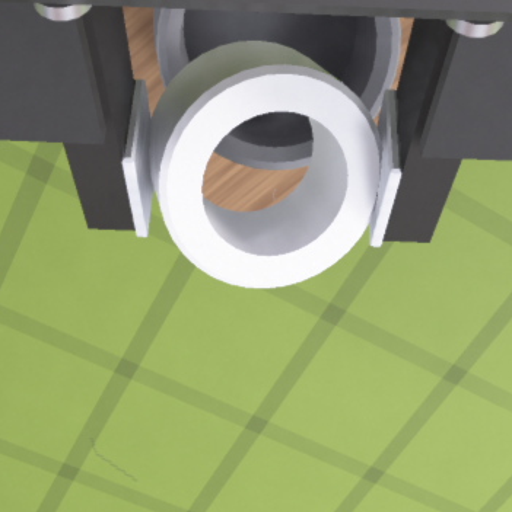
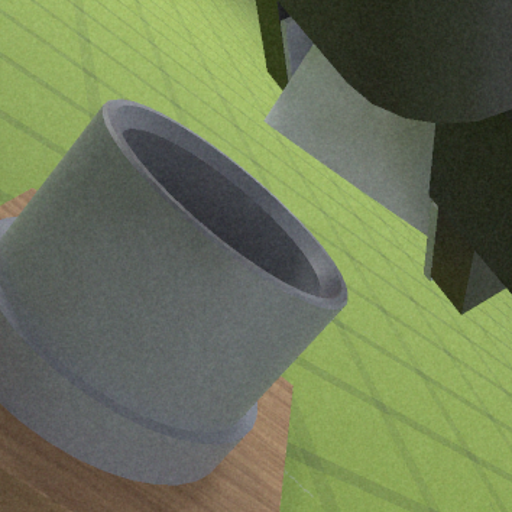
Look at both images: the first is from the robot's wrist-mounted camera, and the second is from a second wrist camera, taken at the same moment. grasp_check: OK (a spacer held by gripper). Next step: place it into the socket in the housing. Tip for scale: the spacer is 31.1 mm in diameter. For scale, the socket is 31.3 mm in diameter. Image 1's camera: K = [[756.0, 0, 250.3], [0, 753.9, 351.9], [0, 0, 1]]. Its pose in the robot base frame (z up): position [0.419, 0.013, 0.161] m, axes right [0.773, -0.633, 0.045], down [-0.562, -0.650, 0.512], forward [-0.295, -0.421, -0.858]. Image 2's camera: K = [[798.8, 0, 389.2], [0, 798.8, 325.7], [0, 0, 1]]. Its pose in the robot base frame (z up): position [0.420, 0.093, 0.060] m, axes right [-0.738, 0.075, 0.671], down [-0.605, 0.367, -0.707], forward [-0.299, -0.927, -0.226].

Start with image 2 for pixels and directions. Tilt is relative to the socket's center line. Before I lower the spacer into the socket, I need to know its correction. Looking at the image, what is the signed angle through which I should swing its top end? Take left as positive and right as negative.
-7°
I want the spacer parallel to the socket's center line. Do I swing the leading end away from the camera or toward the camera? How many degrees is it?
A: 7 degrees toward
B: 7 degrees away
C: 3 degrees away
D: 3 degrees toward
B
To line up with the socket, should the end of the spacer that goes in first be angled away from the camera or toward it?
away
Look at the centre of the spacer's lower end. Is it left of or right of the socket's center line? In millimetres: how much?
Right, 11 mm
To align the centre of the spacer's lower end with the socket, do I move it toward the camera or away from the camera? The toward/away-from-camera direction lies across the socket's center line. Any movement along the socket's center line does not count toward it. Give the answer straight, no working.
Toward
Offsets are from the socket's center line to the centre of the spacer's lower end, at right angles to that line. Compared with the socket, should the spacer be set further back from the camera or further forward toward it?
Further forward
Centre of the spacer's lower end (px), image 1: (249, 149)
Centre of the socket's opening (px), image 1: (279, 51)
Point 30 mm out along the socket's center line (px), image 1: (298, 92)
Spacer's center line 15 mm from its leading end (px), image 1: (272, 182)
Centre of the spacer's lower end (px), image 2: (361, 188)
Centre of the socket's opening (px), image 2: (236, 201)
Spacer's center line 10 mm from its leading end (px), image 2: (403, 126)
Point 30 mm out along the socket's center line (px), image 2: (395, 14)
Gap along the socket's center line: 11 mm
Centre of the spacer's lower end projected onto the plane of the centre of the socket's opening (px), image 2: (309, 247)
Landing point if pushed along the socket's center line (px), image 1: (246, 130)
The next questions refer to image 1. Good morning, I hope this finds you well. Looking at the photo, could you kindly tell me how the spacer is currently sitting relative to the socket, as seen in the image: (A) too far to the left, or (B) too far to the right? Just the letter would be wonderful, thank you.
A
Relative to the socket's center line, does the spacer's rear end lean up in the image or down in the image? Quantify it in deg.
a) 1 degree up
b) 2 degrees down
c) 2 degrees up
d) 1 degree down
b
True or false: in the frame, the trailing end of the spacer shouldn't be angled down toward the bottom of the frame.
True
